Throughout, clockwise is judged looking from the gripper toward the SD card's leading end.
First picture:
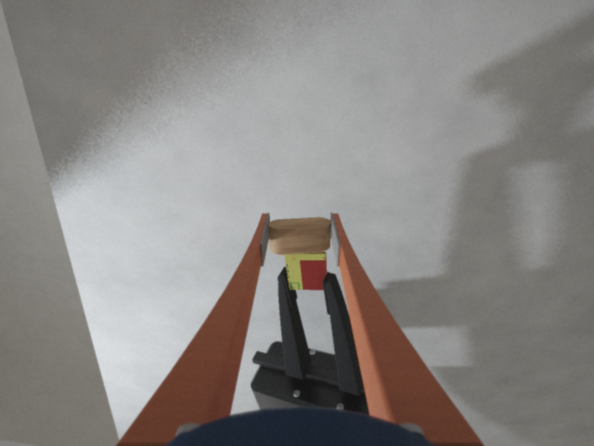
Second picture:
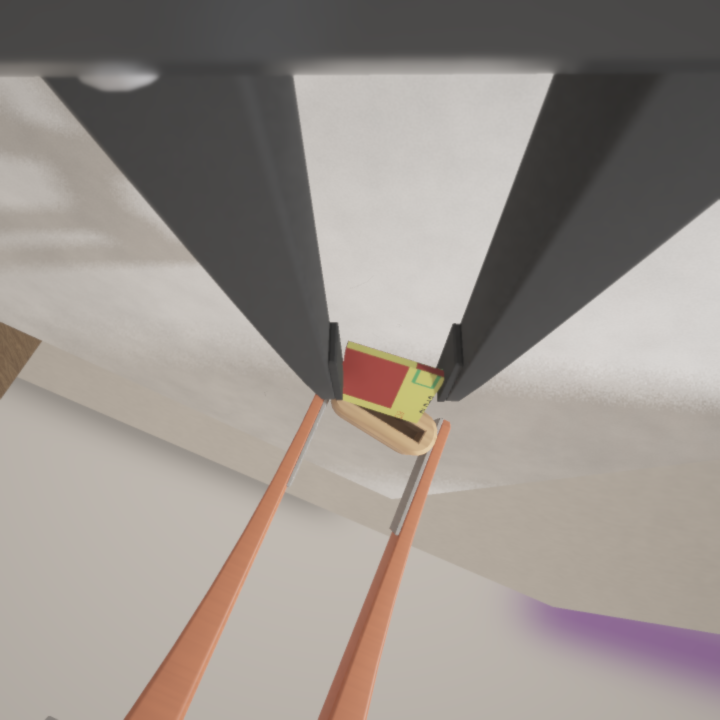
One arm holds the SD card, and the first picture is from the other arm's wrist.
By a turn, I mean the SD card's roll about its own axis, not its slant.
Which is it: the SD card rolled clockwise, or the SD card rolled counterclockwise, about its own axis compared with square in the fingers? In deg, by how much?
clockwise, 15 degrees

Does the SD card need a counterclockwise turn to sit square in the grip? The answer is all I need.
yes
